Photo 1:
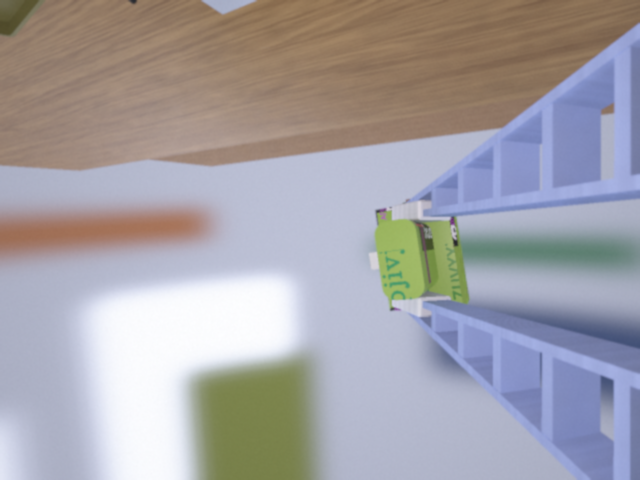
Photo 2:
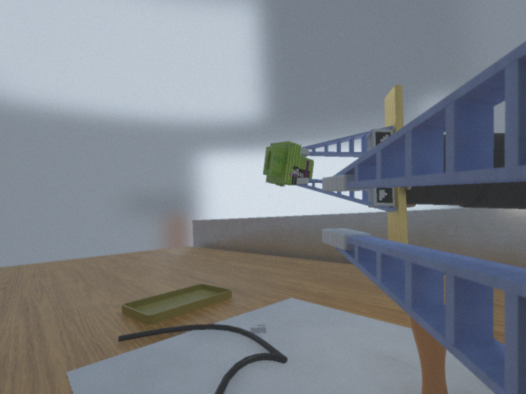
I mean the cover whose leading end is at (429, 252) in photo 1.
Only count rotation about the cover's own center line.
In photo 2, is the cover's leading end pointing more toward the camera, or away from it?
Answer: Toward

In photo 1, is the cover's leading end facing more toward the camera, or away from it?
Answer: Away

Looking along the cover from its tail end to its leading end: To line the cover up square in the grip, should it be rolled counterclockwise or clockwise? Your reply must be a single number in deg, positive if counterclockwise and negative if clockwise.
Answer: -9

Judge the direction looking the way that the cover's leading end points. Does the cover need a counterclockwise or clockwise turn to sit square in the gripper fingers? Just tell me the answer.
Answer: Clockwise

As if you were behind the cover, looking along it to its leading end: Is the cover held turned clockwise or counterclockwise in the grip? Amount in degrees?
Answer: Counterclockwise, 9°
